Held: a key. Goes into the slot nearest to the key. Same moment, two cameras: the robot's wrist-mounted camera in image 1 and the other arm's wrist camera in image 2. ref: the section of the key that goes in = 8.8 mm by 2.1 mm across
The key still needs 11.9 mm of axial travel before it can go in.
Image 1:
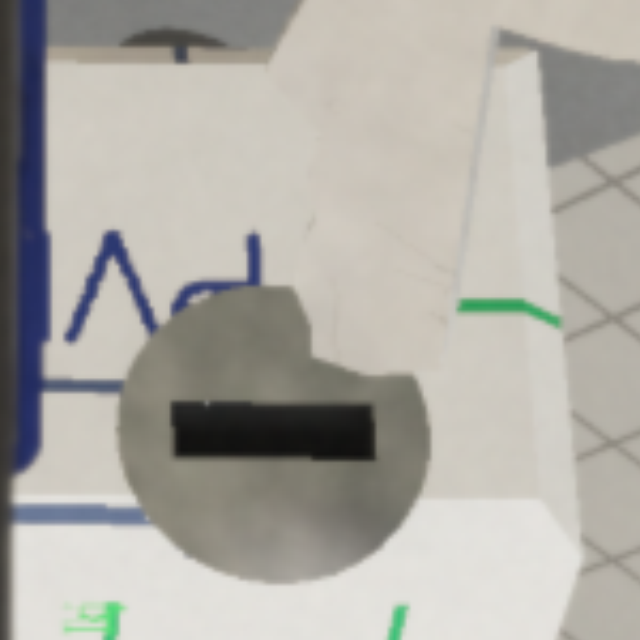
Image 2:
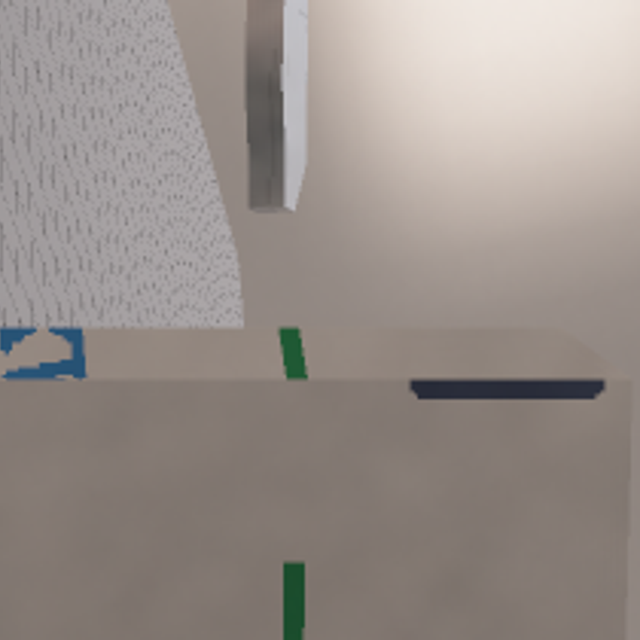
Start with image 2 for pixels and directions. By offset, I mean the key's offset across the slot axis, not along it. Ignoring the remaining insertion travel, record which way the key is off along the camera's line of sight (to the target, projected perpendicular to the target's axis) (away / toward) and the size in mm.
Away, 2.7 mm

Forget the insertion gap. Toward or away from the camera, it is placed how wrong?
Too far away from the camera

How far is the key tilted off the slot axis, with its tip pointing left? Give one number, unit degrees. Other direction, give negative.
0

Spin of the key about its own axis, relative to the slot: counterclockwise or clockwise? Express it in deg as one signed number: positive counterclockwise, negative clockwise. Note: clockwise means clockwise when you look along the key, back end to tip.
-21
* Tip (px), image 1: (347, 345)
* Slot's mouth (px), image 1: (273, 431)
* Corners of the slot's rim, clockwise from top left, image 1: (171, 401), (373, 403), (376, 460), (172, 458)
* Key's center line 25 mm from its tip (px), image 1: (373, 71)
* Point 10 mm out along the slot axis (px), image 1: (285, 343)
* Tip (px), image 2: (271, 209)
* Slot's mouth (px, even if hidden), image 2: (259, 423)
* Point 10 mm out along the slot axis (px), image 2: (261, 238)
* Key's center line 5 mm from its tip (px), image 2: (272, 117)
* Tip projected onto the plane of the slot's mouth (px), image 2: (268, 426)
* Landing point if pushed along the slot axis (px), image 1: (329, 450)
